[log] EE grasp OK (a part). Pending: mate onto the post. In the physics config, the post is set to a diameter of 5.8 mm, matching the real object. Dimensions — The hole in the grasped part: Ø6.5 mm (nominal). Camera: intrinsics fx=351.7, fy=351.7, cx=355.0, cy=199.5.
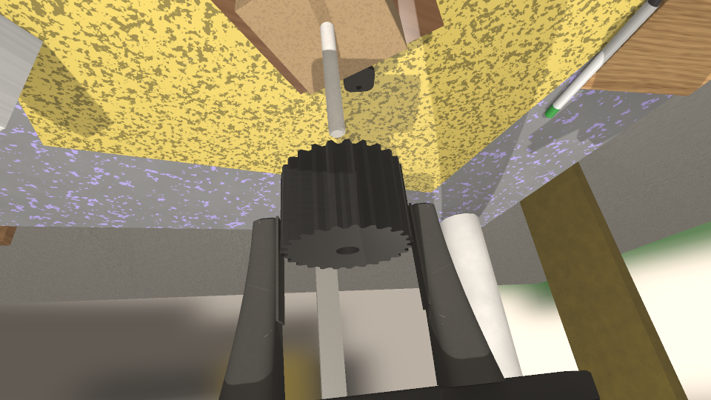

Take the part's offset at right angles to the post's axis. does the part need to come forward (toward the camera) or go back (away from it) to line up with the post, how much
back, 7.0 mm
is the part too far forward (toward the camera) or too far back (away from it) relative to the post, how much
too far forward, 7.0 mm
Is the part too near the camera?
Yes
